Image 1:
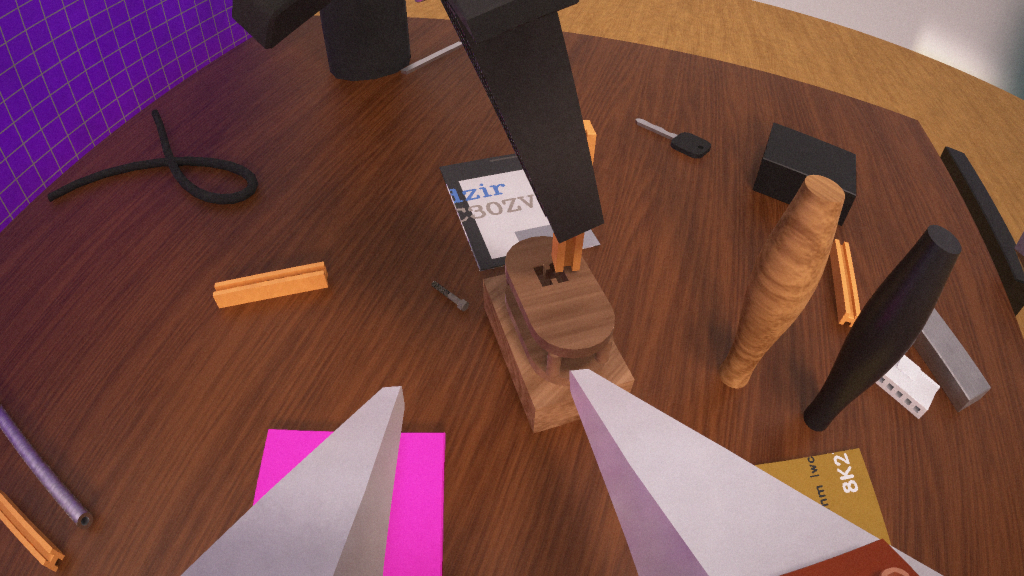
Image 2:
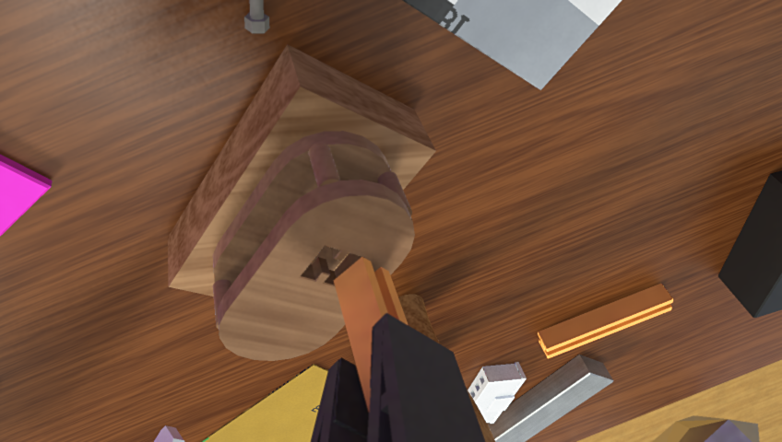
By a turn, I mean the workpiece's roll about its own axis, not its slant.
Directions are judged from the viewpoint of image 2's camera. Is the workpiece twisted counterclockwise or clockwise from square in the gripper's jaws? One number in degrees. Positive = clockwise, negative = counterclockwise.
9
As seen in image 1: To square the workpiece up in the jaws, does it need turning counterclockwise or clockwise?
Counterclockwise
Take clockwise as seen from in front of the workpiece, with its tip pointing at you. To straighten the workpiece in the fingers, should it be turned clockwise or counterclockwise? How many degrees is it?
Clockwise, 9°
